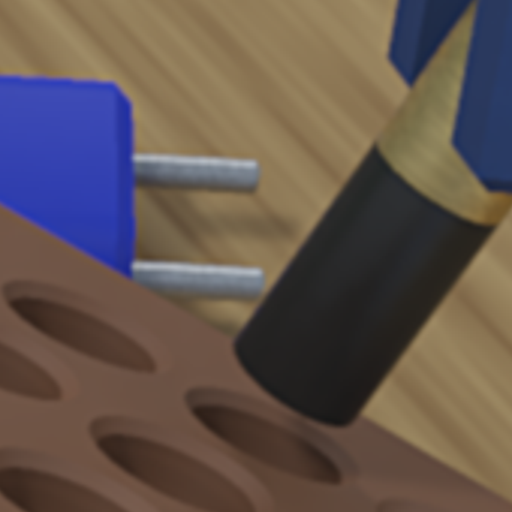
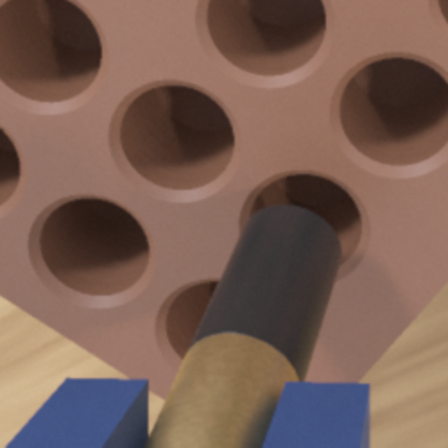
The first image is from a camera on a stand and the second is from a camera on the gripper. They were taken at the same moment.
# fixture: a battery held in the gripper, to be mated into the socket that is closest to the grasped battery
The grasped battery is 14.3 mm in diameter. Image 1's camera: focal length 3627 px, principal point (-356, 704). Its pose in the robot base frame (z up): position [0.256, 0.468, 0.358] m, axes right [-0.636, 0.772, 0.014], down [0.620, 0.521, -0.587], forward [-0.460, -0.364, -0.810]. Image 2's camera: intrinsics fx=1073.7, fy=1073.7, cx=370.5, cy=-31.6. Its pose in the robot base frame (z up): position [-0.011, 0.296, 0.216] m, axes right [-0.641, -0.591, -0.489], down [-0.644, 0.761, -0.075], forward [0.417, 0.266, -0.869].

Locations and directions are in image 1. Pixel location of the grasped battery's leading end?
(292, 383)

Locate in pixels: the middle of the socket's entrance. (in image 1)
(272, 435)

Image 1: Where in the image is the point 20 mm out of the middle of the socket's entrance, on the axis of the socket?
(362, 256)

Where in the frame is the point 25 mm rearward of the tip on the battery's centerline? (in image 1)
(439, 179)

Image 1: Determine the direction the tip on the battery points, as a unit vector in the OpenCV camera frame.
[-0.47, 0.73, 0.50]

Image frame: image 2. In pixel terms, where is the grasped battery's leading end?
(291, 246)

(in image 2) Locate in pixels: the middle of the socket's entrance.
(304, 229)

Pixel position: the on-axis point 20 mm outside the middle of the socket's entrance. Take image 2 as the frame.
(286, 312)

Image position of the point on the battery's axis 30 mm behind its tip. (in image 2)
(228, 414)

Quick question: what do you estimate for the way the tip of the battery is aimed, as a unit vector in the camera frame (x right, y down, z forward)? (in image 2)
[0.17, -0.40, 0.90]

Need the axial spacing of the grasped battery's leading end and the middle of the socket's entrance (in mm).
6.0 mm

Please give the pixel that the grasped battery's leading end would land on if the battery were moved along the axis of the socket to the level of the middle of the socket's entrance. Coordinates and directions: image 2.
(297, 223)

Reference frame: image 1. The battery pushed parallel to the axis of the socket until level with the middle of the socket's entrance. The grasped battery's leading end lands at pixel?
(265, 436)

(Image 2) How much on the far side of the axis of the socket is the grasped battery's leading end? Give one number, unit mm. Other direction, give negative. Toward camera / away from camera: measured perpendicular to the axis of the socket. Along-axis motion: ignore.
-0.7

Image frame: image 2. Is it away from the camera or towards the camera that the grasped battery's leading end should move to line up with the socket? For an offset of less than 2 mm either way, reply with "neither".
neither

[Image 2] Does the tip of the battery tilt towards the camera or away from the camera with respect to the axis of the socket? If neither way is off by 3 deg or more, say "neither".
Towards

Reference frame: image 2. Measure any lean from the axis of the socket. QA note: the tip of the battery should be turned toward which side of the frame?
Left
